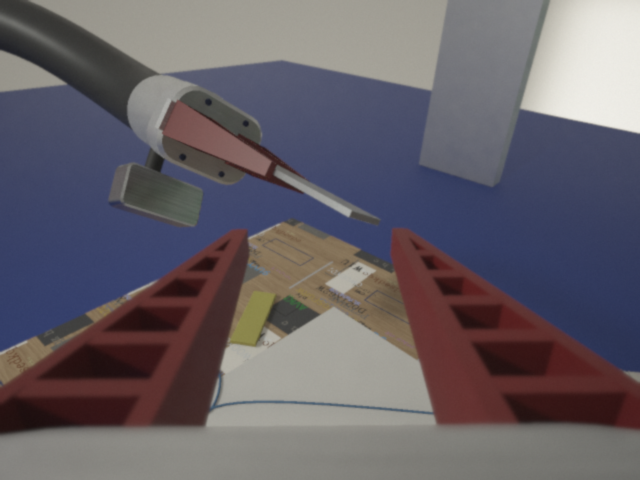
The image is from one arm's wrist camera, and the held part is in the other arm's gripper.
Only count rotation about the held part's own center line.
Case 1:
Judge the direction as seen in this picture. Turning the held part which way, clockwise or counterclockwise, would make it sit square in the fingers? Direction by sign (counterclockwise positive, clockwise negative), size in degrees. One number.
-6

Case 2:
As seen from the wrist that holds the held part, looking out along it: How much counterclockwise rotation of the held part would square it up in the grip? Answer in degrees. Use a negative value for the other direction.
6

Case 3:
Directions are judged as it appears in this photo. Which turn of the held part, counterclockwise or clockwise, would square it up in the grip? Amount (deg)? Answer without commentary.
Clockwise, 6 degrees

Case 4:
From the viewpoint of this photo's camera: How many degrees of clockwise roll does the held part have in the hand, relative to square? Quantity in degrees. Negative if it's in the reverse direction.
-6
